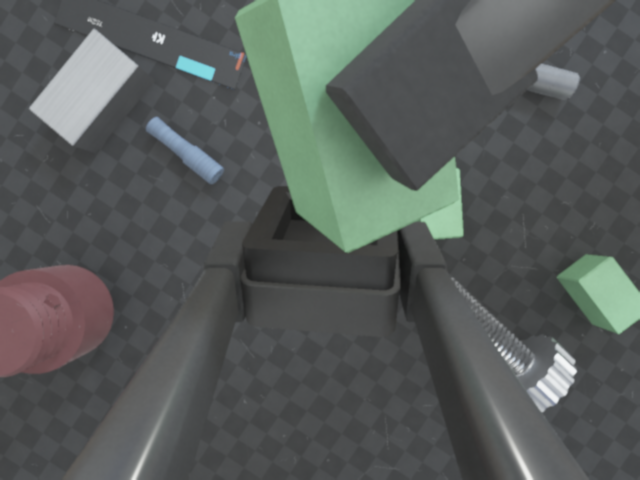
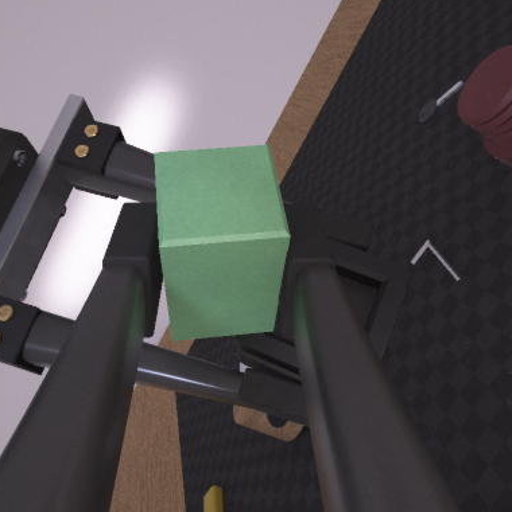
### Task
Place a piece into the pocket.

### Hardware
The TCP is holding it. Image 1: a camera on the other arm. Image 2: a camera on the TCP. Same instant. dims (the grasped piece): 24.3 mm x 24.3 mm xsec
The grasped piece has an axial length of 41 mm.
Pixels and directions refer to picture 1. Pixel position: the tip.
(371, 209)
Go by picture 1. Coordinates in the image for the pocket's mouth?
(326, 215)
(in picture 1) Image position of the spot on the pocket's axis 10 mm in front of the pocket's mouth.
(326, 181)
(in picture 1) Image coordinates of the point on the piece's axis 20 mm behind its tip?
(350, 112)
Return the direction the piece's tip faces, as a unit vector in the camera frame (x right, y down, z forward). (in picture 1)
[0.25, 0.85, 0.46]
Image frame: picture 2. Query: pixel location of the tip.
(217, 294)
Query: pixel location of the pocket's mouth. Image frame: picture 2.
(322, 303)
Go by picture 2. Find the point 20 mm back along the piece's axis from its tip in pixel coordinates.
(218, 249)
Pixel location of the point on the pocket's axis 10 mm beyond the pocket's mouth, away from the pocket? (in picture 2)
(324, 292)
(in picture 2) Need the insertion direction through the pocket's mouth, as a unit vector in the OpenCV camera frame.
[0.10, 0.40, 0.91]
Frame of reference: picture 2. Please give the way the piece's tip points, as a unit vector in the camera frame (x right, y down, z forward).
[-0.02, 0.59, 0.80]
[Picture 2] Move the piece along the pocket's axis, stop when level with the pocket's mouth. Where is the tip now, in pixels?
(224, 310)
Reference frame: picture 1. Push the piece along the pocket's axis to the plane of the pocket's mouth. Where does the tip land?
(368, 268)
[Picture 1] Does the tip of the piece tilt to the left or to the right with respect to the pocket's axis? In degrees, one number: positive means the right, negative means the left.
14
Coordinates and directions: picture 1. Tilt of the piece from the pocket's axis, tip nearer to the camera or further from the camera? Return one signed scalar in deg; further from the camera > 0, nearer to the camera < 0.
-2
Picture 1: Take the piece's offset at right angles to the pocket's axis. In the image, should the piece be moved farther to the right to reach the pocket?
No
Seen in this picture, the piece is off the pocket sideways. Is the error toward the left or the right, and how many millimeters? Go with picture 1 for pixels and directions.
Toward the right, 11 mm
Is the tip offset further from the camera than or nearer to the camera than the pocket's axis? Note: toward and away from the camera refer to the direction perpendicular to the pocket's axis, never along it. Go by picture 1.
Nearer
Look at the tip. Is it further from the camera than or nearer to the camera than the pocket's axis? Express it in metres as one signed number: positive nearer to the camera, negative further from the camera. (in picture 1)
0.025
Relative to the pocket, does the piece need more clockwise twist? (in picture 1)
Yes.
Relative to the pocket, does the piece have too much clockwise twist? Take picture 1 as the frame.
No.
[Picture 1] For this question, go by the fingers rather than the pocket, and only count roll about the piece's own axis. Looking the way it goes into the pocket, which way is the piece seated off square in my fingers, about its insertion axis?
Counterclockwise
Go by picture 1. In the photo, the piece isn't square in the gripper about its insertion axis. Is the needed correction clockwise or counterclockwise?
Clockwise
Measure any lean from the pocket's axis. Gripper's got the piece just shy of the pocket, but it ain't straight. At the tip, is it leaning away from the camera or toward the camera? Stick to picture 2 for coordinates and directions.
Toward
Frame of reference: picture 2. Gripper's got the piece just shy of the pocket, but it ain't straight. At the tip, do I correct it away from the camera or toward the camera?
Away
